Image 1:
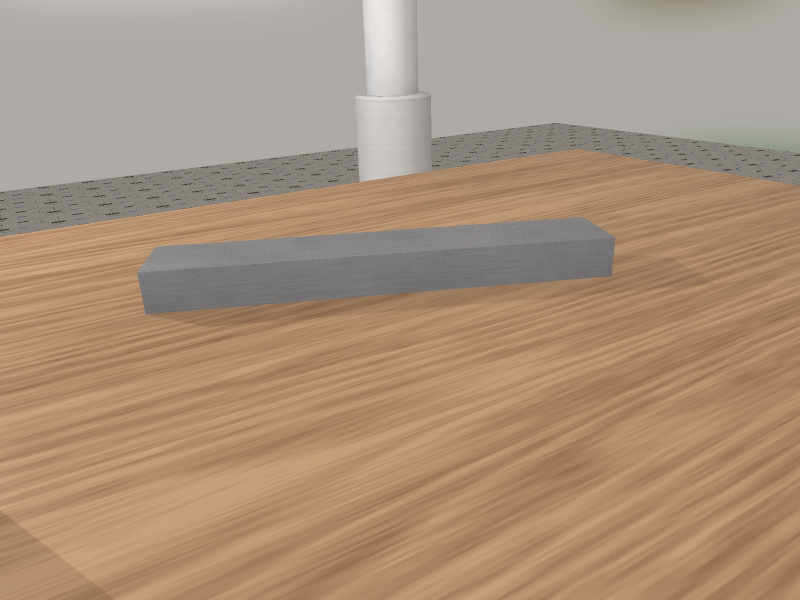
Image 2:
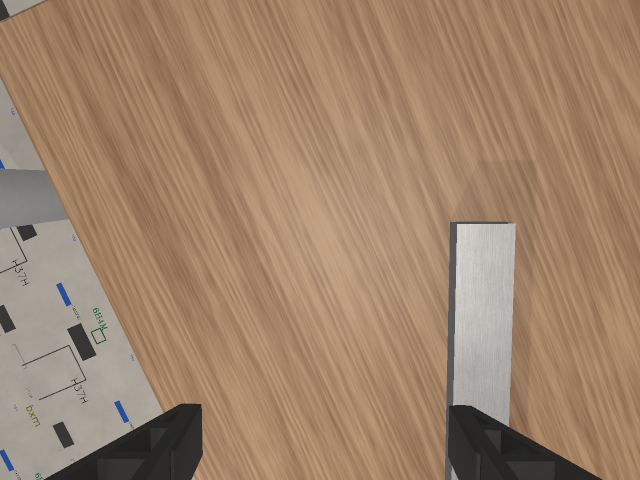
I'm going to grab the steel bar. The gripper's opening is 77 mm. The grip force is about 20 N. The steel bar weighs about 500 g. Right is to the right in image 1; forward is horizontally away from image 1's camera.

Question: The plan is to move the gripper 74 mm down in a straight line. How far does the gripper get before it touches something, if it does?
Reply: All the way
